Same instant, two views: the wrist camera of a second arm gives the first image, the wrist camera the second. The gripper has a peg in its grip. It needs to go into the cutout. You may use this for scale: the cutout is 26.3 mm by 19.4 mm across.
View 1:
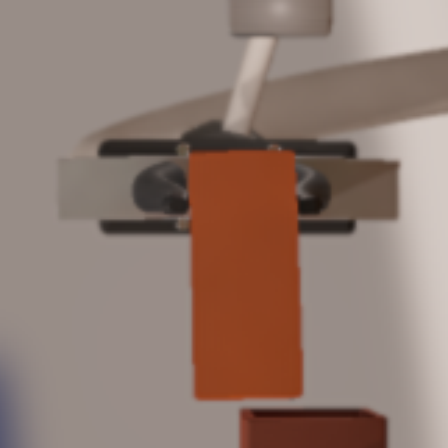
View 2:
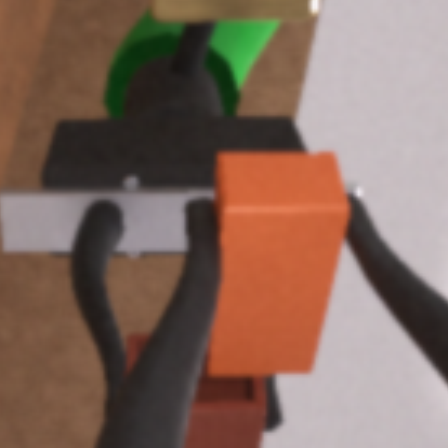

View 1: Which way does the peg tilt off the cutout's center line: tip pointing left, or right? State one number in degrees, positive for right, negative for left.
+1.7
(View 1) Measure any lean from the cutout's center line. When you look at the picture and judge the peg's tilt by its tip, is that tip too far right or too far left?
The tip is too far right.
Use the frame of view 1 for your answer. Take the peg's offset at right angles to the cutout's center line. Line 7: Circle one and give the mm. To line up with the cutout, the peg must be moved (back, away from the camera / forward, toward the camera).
Back, away from the camera, 4.5 mm
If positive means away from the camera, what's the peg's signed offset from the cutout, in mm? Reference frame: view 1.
-4.5 mm
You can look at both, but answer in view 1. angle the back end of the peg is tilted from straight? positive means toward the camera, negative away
-5.2°
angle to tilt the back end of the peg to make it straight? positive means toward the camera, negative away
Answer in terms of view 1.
+5.2°
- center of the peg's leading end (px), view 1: (246, 399)
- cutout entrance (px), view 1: (310, 412)
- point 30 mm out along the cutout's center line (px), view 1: (310, 278)
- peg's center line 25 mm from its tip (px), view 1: (244, 286)
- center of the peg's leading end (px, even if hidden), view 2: (257, 348)
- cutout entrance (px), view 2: (194, 369)
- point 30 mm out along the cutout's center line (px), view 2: (196, 277)
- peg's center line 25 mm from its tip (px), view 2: (267, 279)
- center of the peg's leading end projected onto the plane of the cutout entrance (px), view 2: (256, 357)
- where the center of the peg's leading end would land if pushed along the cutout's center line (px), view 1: (246, 414)
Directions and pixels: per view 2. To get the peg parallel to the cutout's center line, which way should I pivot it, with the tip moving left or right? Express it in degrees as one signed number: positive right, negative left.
+1.8
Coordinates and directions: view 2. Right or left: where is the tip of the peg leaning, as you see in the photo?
left
